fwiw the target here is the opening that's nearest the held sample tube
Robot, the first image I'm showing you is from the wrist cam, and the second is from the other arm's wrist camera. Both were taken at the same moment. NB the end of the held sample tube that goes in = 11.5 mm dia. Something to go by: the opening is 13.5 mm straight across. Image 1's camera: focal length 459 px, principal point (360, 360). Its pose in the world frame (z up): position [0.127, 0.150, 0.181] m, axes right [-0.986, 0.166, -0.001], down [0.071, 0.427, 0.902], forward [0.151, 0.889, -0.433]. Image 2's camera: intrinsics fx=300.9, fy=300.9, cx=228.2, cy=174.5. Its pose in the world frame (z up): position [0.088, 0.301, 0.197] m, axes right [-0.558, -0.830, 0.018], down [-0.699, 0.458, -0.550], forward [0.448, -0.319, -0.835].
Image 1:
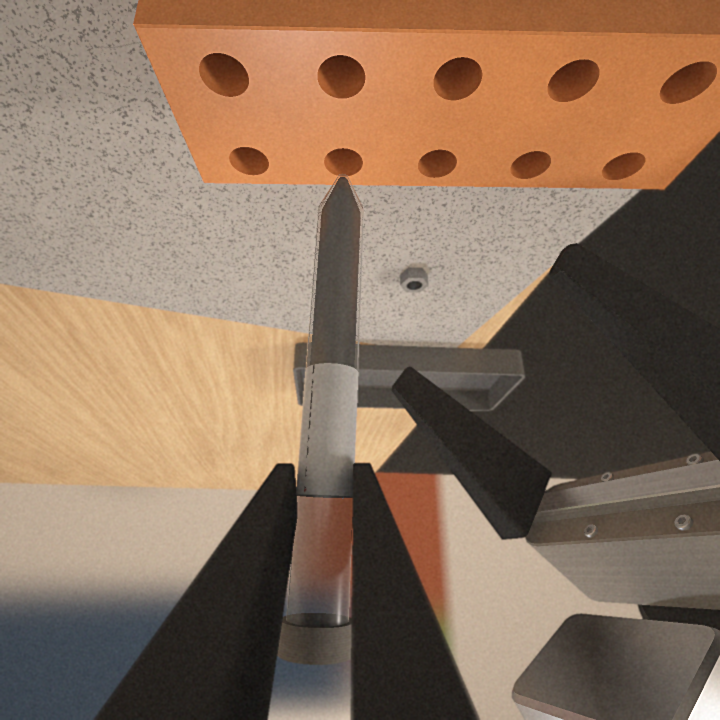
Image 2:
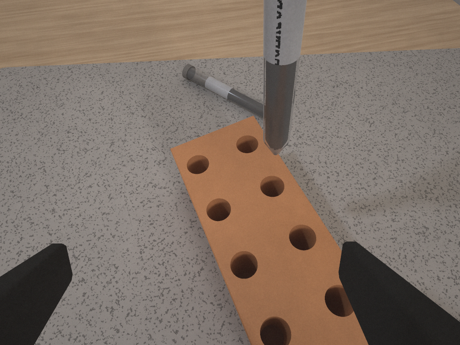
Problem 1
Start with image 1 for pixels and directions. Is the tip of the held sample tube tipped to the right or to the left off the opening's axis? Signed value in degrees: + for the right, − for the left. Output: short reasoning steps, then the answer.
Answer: Tip at (343, 177)
50 mm back along its center line: (332, 361)
If it were straight, that would be at (339, 361)
The difference has a component of 7.2 px to the left
At about 4.52 px/mm, that's 7.2 / 4.52 = 1.6 mm
Its back end leans asin(1.6 / 50) = 2° that way, so its tip points to the right
=> 2
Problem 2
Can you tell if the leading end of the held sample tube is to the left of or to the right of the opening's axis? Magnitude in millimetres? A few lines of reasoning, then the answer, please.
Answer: Tip at (343, 177), opening at (341, 77)
Gap along the axis ≈ 34.2 mm
Pushed straight in, it lands at (345, 78)
Its miss has a component of 3.6 px to the right
Scale that way ≈ 3.56 px/mm
Offset = 3.6 / 3.56 = 1.0 mm
=> right, 1.0 mm
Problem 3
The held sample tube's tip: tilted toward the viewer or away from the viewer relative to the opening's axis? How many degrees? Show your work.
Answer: If it were straight, the held sample tube would be seen about 50° from end-on
It's seen about 49° from end-on
Its back end leans 50 - 49 = 1° toward the viewer, so its tip points away from the viewer
=> away, 1°
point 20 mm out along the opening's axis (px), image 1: (340, 133)
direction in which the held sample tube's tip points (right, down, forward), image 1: [0.03, -0.94, 0.33]
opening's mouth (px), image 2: (272, 186)
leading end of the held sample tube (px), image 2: (275, 152)
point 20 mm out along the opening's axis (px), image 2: (273, 167)
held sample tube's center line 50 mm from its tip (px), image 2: (281, 60)
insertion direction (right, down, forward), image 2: [0.09, 0.51, 0.86]
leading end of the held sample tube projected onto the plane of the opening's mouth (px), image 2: (272, 187)
